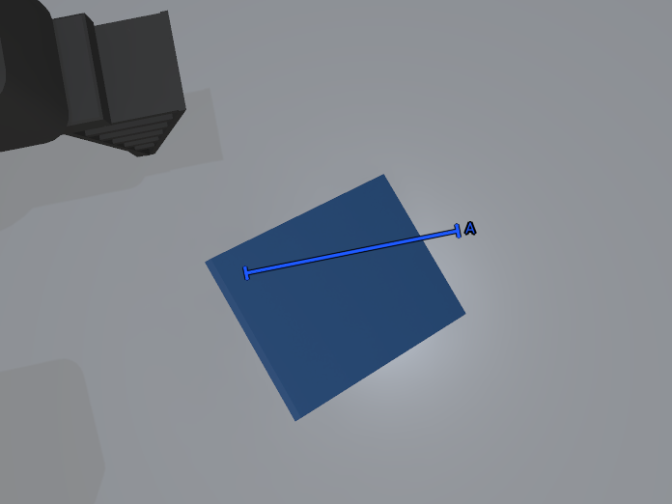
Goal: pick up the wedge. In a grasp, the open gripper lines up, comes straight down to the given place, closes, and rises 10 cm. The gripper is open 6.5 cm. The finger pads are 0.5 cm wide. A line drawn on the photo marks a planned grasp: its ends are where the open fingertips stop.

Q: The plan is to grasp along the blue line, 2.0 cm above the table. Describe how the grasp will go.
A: A finger hits the wedge on the way in.
